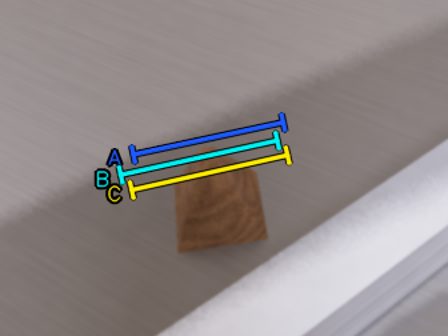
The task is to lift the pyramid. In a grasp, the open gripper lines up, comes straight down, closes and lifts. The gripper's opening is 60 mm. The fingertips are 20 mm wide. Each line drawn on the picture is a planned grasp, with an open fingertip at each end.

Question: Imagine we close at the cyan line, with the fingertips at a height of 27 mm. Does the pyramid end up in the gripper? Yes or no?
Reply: Yes
